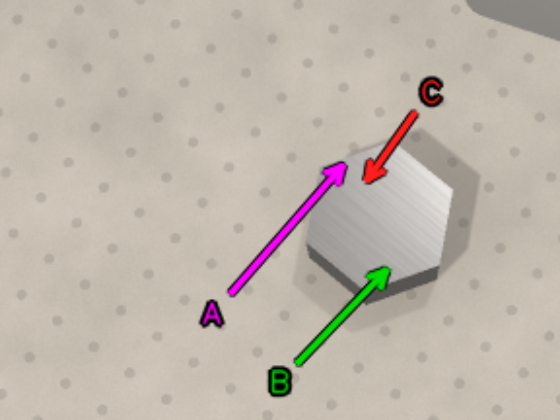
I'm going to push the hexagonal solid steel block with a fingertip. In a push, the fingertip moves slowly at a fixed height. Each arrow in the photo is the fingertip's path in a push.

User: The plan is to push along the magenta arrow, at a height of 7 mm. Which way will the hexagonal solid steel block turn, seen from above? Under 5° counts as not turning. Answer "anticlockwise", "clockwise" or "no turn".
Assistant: clockwise
